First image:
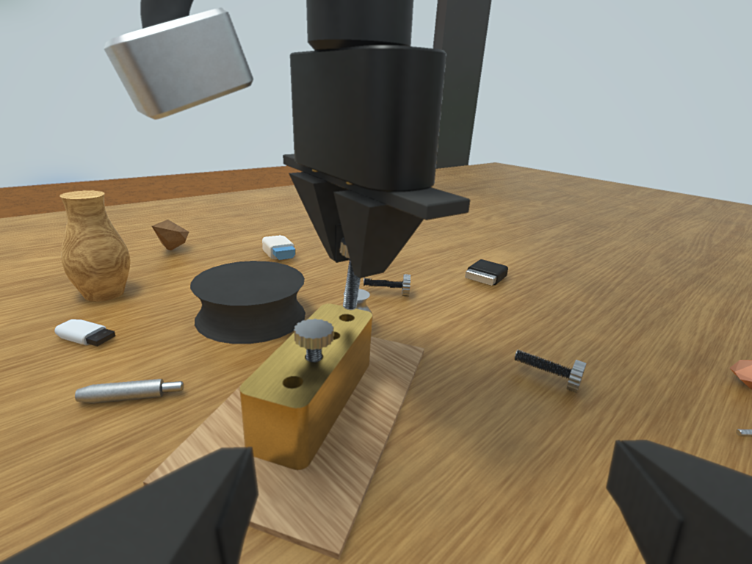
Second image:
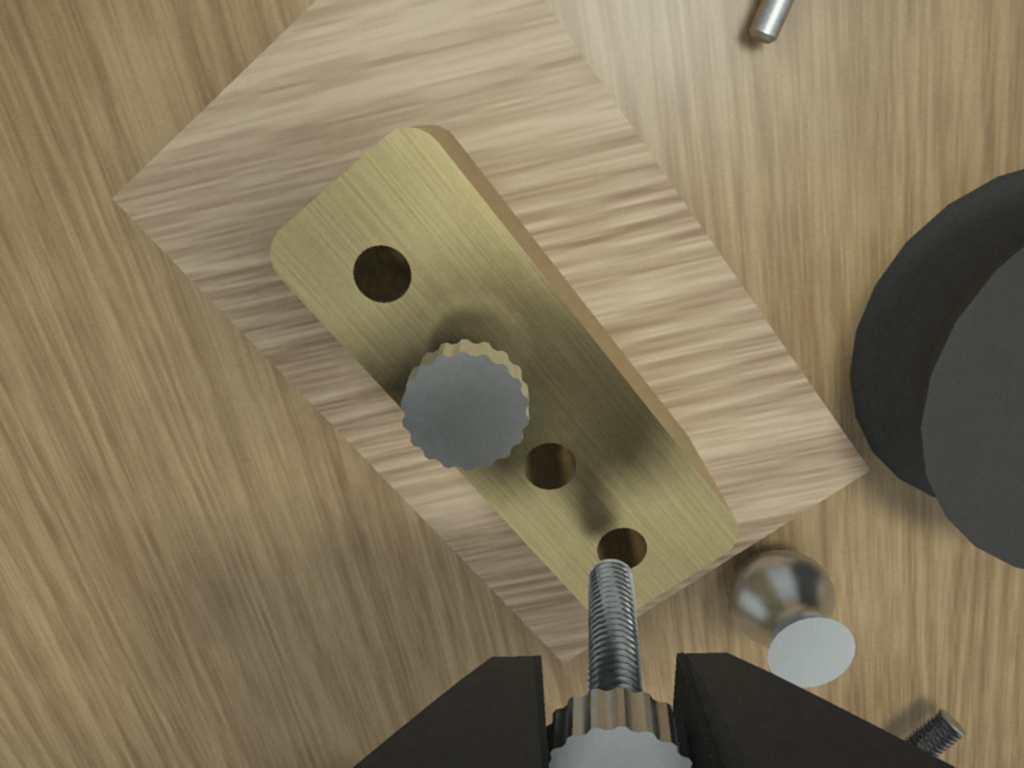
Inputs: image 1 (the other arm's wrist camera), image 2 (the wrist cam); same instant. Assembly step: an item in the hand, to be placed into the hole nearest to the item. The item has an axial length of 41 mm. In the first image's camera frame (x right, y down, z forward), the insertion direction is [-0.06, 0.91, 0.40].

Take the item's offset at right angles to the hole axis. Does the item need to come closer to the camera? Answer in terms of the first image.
No.

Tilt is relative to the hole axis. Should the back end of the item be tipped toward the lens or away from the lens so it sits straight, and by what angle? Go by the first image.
Away from the lens, 4°

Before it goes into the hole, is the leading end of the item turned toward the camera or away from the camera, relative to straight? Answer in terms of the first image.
away

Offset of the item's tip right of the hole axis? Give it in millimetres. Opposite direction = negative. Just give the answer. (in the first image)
1.4

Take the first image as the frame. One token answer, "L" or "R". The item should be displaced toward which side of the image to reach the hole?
L

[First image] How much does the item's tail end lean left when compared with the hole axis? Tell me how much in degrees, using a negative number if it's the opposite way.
-5

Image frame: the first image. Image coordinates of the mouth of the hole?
(346, 317)

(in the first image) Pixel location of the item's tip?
(349, 306)

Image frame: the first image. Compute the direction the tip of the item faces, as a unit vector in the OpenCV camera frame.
[-0.15, 0.87, 0.46]

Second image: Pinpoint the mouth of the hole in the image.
(622, 549)

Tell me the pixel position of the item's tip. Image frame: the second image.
(610, 576)

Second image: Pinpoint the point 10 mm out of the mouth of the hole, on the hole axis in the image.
(630, 581)

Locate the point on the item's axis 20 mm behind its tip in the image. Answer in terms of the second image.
(614, 660)

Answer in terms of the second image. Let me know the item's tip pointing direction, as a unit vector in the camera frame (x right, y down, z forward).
[0.10, -0.39, 0.92]

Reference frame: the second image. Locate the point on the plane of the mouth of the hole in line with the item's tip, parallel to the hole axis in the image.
(604, 547)

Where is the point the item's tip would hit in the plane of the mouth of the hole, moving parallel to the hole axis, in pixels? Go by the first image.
(349, 320)
